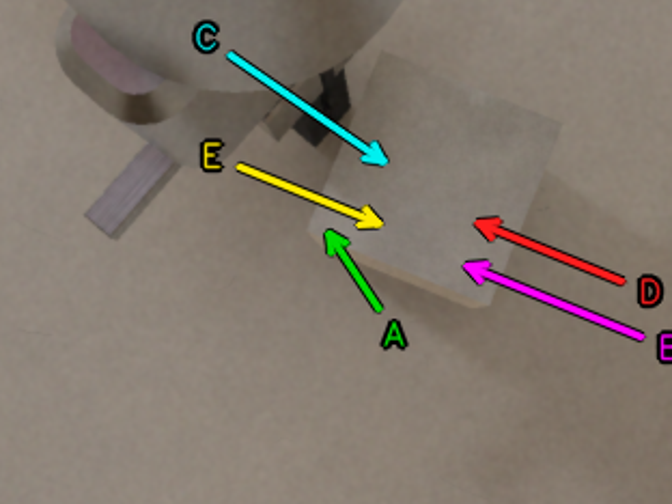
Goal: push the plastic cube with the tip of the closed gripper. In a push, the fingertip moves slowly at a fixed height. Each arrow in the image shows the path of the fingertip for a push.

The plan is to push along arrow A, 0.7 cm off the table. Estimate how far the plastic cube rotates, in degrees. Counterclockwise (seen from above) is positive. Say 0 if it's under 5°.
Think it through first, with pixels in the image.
The push goes from (378, 308) to (329, 233).
In the image, it goes mostly up.
The center of mass is at (430, 191). Projected to the push's height, it's at (427, 200).
The push's line passes left of the center of mass.
Pushing up, left of the center of mass, turns it clockwise.
Answer: -22
